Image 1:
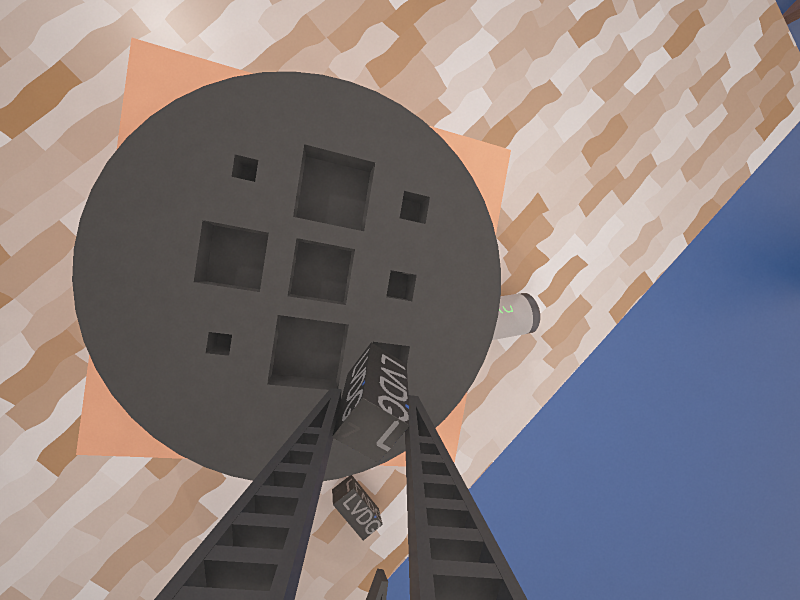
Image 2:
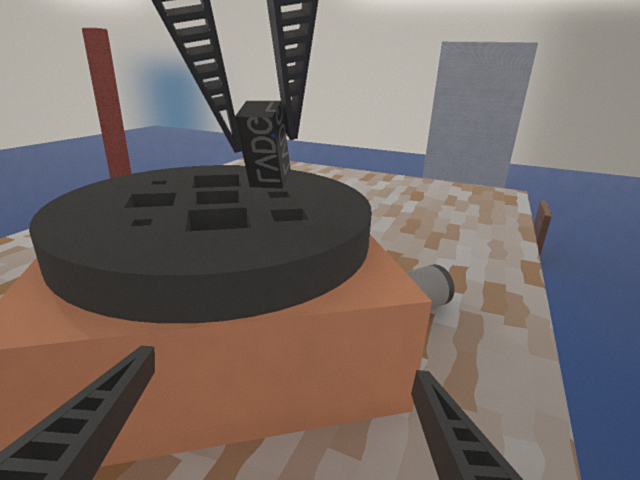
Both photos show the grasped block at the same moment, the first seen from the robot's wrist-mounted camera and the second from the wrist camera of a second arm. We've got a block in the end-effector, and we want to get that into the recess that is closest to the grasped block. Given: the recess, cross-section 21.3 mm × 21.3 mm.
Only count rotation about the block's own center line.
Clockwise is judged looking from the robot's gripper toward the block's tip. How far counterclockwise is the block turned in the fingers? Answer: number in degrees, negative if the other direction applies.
-29
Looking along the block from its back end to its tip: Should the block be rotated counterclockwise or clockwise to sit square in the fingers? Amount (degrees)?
29° counterclockwise
